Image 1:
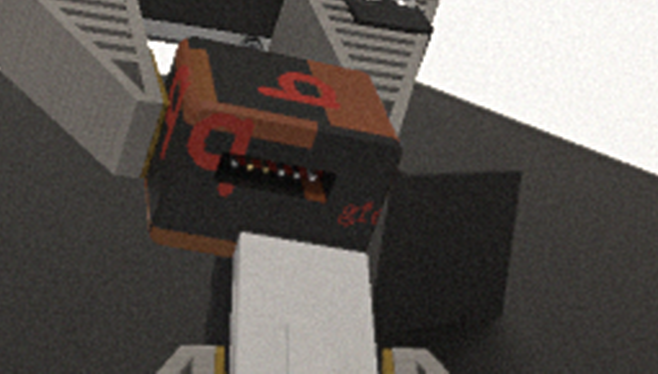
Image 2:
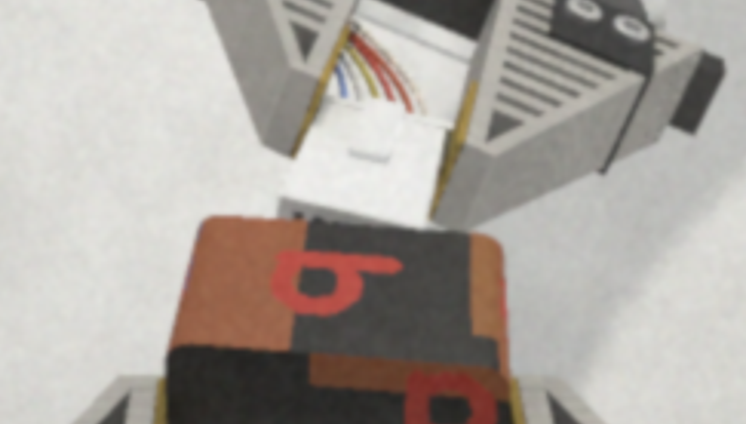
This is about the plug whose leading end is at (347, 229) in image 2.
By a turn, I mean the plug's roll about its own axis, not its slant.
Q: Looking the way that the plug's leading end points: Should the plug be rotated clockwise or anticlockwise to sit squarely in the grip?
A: anticlockwise
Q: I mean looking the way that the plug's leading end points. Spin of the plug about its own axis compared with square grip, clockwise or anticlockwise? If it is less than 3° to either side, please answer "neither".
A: clockwise
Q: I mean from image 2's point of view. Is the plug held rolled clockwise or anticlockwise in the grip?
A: anticlockwise
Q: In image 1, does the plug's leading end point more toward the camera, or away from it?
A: away
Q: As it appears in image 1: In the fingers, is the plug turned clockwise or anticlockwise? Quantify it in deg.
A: clockwise, 12°
